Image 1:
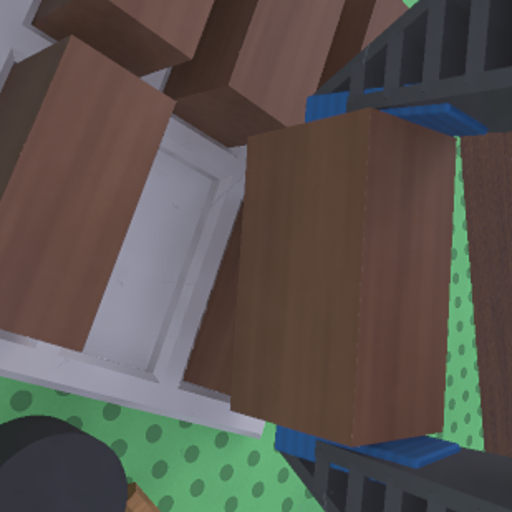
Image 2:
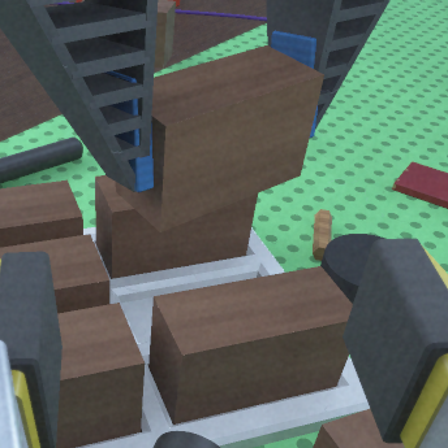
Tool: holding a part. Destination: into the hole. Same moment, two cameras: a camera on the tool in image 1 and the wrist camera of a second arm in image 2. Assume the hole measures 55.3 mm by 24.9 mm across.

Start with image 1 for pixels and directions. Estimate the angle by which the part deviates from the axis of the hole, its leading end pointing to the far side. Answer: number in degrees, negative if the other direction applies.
1
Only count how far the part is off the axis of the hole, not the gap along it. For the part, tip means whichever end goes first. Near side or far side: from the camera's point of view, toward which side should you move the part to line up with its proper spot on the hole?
Near side
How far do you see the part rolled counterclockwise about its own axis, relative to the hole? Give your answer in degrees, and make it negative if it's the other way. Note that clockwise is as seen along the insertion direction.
16
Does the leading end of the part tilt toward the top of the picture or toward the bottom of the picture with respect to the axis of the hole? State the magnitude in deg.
down, 2 deg
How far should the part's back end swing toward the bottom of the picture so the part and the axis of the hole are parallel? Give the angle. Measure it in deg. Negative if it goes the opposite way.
2
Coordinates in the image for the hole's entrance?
(153, 256)
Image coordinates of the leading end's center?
(285, 275)
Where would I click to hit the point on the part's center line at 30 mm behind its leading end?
(394, 278)
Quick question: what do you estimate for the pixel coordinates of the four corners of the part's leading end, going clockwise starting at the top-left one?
(247, 136), (333, 159), (319, 402), (229, 410)
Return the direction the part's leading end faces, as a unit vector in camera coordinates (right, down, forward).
[-0.67, 0.00, 0.74]
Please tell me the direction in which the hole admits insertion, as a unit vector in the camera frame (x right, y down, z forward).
[-0.68, -0.04, 0.73]
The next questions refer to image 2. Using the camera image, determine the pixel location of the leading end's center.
(209, 183)
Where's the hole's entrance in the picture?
(202, 300)
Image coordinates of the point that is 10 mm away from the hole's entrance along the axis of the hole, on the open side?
(205, 279)
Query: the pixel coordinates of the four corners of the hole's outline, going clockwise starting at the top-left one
(118, 291), (258, 266), (289, 309), (138, 339)
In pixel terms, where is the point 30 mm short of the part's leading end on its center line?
(220, 92)
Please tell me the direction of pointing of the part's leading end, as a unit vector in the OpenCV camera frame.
[-0.01, 0.70, 0.71]
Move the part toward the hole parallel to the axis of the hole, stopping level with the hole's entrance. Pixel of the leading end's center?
(196, 288)
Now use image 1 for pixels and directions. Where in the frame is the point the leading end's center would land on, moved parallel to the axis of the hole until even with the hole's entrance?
(174, 266)
